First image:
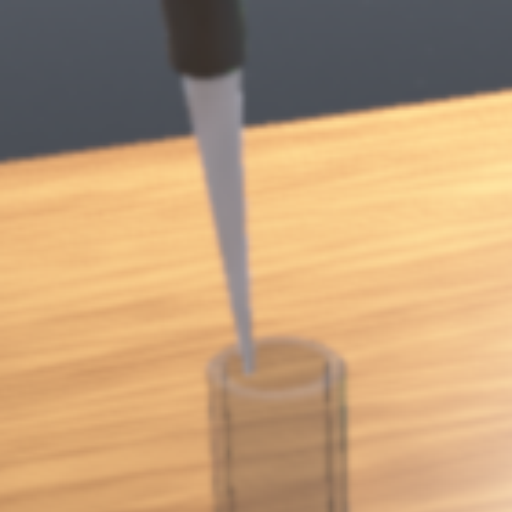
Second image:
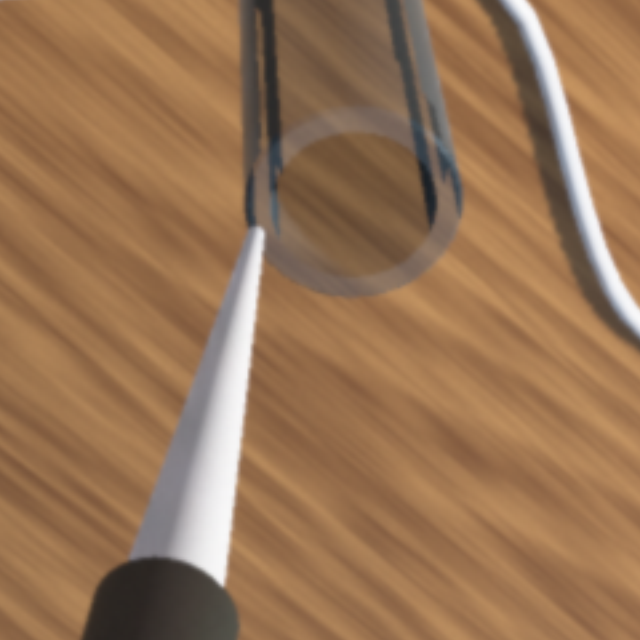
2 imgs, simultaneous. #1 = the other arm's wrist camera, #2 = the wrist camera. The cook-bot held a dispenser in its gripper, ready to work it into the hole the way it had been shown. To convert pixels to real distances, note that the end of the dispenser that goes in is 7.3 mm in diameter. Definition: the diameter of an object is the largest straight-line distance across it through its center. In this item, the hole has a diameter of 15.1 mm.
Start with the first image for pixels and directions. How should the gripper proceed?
Swing the dispenser's tail end 4.0 deg right and 7.4 deg away from the camera, pivoting on its tip. Move the dispenser 3.8 mm right and 8.2 mm away from the camera. Then guide it straight in.
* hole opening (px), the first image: (276, 366)
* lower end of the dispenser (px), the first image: (249, 372)
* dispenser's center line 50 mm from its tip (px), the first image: (207, 47)
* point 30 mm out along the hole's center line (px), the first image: (269, 171)
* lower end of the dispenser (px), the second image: (255, 233)
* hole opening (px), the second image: (353, 205)
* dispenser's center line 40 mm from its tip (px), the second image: (184, 534)
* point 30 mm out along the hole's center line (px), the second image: (378, 411)
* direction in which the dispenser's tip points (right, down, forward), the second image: [0.15, -0.34, 0.93]
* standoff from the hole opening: 3.4 mm
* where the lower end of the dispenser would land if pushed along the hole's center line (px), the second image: (255, 212)
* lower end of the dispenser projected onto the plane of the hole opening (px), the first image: (250, 394)
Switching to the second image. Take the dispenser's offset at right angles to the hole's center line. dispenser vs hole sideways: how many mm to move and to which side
9.0 mm, right
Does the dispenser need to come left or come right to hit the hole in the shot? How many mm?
Right, 9.0 mm
